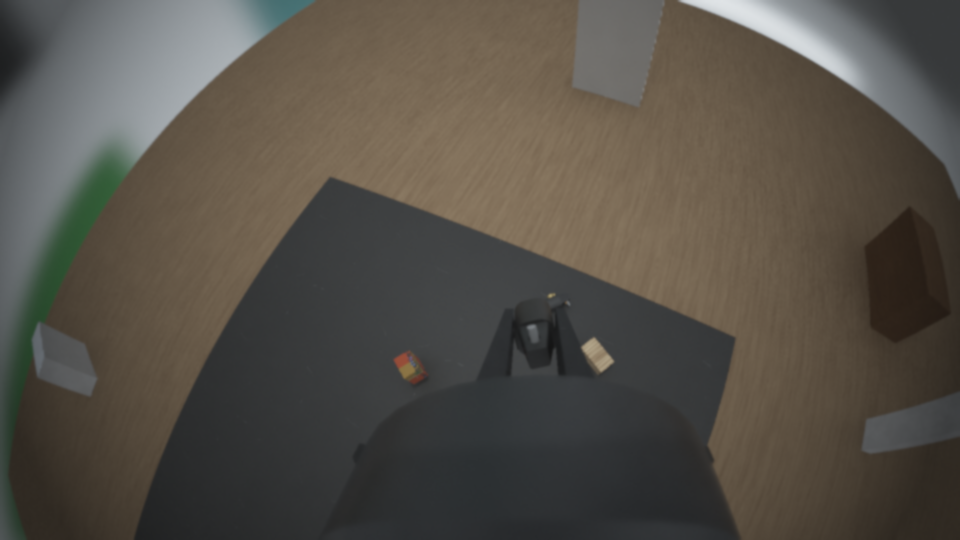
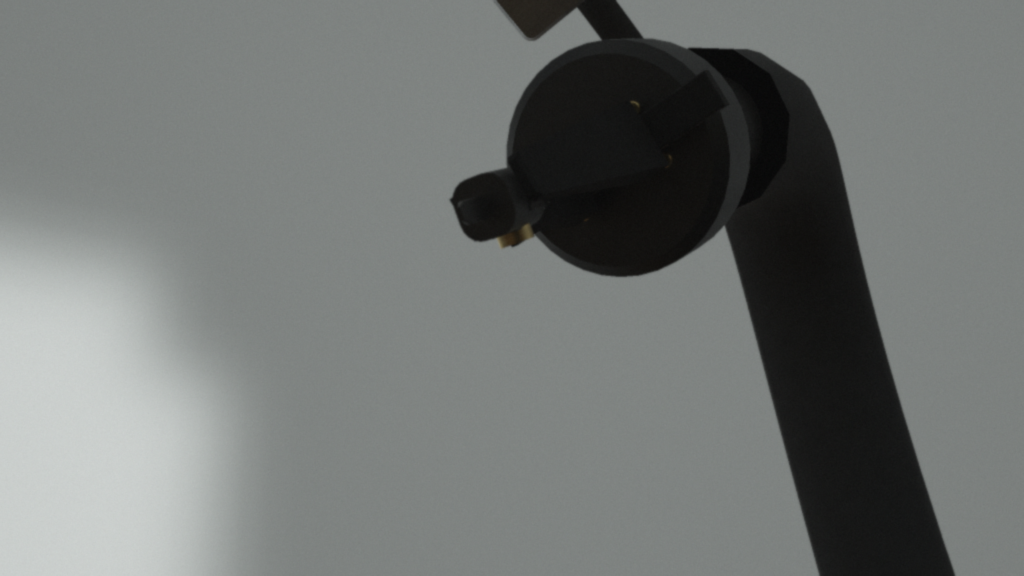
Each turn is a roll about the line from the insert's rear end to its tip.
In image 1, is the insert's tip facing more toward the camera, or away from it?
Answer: away
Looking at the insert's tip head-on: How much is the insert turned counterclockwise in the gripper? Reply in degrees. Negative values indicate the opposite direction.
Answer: -13
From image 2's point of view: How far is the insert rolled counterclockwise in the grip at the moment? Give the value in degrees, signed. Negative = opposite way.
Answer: -13
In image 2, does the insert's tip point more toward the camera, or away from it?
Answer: toward
